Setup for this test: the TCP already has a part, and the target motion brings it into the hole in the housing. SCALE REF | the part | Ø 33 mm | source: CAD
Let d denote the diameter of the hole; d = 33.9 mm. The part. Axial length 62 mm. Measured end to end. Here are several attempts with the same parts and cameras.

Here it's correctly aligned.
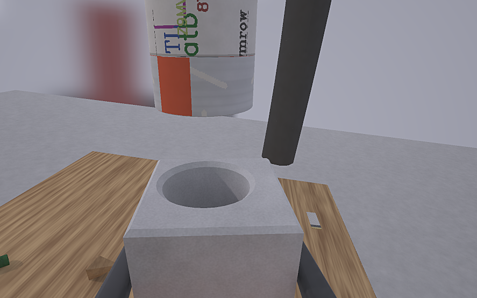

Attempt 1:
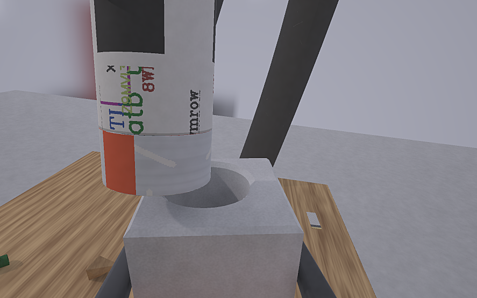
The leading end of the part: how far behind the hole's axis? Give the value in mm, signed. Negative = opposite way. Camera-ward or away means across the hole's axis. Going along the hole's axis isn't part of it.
-12.9

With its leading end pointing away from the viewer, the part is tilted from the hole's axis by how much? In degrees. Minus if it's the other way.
-9
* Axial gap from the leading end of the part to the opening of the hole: 9.2 mm

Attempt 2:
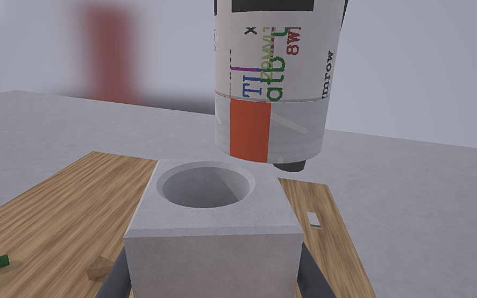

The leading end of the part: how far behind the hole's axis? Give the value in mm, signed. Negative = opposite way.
-10.9

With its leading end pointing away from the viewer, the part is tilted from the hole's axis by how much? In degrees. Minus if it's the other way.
0
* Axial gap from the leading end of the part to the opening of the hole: 19.8 mm

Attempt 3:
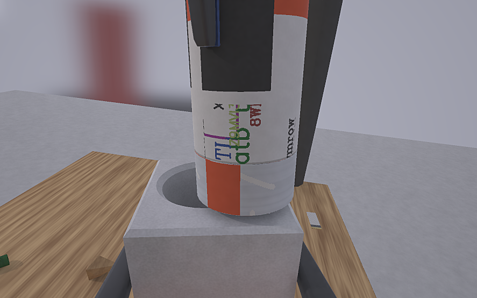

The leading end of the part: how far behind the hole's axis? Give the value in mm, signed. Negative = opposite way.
-10.9

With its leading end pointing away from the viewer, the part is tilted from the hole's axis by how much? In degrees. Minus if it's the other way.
-3
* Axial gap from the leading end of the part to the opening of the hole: 1.9 mm

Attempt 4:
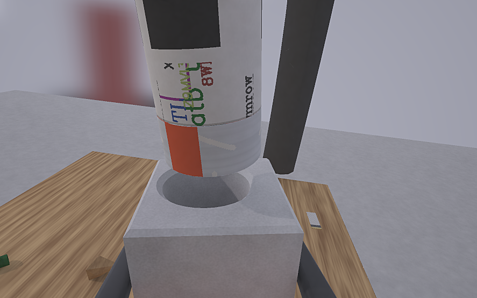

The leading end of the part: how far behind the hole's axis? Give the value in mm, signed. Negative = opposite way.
-5.6

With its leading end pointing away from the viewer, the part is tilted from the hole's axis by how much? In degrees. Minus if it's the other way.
5
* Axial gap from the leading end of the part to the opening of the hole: 14.1 mm

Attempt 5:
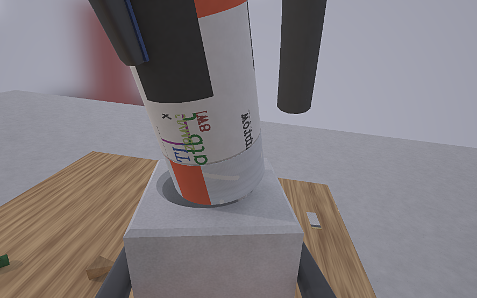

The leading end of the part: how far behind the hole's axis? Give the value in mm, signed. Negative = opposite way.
-4.8

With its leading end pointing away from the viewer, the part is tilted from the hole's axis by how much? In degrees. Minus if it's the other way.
13
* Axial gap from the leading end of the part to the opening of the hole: 6.0 mm
